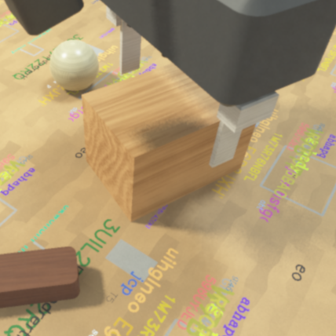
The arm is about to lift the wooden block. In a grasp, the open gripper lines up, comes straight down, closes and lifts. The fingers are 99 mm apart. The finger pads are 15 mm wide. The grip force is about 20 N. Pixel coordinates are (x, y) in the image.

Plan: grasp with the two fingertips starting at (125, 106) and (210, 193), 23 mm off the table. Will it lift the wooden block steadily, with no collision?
Yes.
